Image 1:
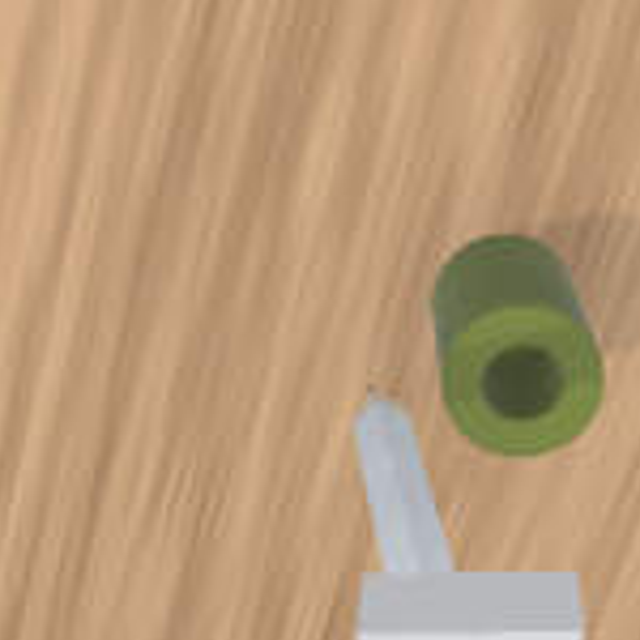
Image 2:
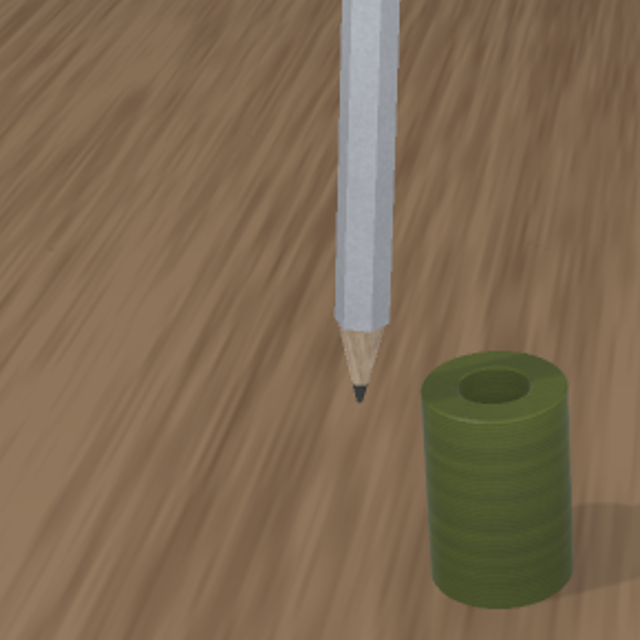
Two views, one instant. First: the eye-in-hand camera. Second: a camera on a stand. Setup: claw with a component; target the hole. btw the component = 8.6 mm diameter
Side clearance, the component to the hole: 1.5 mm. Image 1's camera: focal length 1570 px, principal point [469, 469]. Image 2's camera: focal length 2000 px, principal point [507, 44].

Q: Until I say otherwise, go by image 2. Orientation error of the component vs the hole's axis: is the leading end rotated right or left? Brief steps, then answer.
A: Leading end at [359, 401]
50 mm back along its center line: [368, 99]
If it were straight, that would be at [338, 101]
The difference has a component of 29.3 px right
At about 6.78 px/mm, that's 29.3 / 6.78 = 4.3 mm
Its tail end leans asin(4.3 / 50) = 5° that way, so its leading end points left
So: Left
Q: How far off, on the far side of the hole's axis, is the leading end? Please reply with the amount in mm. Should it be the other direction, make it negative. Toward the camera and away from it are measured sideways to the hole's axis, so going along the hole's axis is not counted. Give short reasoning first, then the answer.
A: Image 2: leading end at [359, 401], hole at [494, 384]
Image 1: leading end at [372, 389], hole at [523, 384]
Let g be the gap along the axis, d the offset away from image 2's camera, and s the offset to the right in image 2
s ≈ -21.2 mm
In image 2 it looks -1.7 mm out along the axis: 0.88 g + 0.48 d + 0.02 s = -1.7
In image 1 it looks -4.6 mm out along the axis: 0.4 g - 0.85 d + 0.34 s = -4.6
Solving: g = 0.2 mm, d = -3.0 mm
So: -3.0
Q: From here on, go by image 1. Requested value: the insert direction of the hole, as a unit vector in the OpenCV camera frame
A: [-0.07, -0.44, 0.90]
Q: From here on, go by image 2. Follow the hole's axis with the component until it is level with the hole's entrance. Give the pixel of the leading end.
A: [359, 402]
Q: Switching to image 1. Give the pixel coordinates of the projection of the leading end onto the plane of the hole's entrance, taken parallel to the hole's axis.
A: [372, 388]
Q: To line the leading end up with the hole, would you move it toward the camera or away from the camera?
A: Away
